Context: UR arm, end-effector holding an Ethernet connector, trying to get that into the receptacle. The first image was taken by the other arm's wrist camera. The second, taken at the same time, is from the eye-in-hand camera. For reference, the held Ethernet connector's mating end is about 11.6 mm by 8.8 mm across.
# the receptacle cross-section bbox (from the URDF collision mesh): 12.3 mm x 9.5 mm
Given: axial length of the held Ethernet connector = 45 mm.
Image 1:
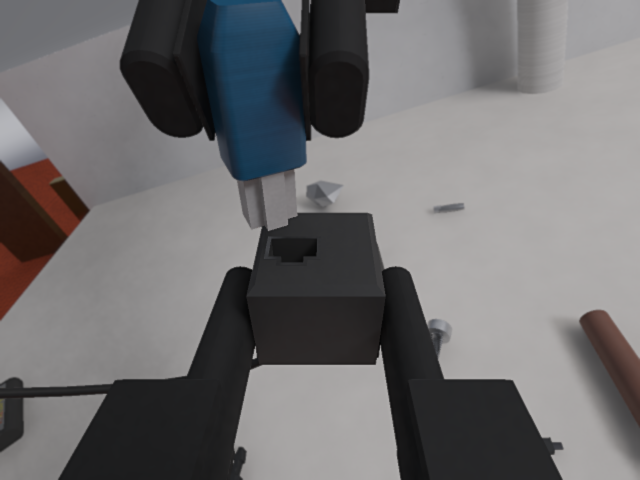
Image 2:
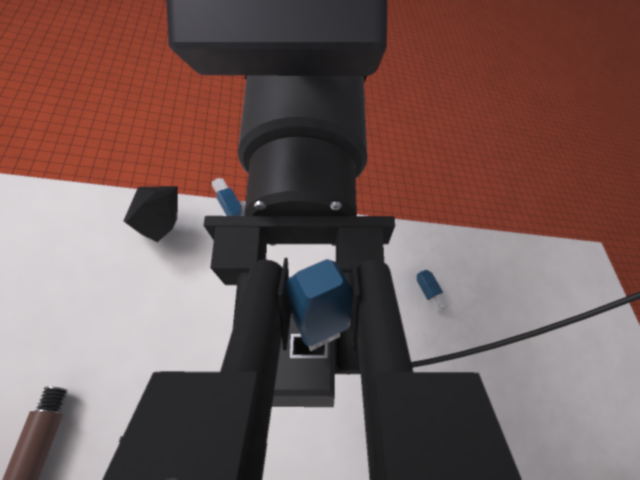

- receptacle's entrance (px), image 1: (293, 247)
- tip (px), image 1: (270, 215)
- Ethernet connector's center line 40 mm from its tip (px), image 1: (248, 33)
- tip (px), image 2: (321, 335)
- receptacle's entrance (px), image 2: (308, 345)
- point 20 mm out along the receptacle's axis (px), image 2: (306, 329)
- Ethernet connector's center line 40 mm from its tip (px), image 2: (319, 286)
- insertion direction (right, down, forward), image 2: [0.00, 0.52, 0.85]
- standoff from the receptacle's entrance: 11 mm
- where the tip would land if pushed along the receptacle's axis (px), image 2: (321, 344)
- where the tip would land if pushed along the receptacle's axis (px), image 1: (273, 249)
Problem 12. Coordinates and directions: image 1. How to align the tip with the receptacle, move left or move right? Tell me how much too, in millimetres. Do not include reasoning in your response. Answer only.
right, 5 mm
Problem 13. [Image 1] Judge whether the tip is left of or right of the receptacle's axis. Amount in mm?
left, 5 mm
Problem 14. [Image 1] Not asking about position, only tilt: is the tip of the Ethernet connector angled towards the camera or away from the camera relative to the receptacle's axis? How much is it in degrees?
away, 2.1°
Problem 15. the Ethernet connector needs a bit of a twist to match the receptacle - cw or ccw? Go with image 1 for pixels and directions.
cw
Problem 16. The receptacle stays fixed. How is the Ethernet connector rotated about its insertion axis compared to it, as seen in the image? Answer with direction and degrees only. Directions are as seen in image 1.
counterclockwise 26.7 degrees
